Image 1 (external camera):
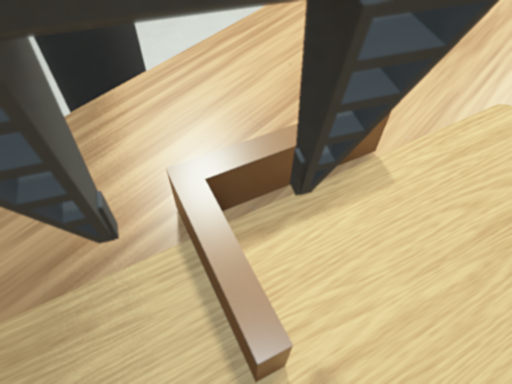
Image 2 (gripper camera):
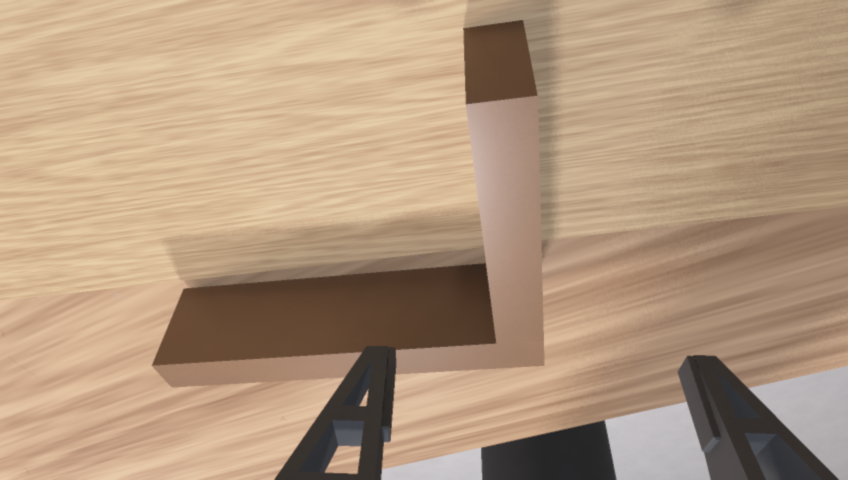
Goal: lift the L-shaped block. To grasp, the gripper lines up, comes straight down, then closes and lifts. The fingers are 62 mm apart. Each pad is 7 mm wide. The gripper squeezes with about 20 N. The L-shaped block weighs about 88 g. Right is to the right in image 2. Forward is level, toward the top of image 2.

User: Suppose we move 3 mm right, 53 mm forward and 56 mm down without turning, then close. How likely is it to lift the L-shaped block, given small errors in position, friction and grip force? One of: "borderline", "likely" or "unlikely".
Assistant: borderline
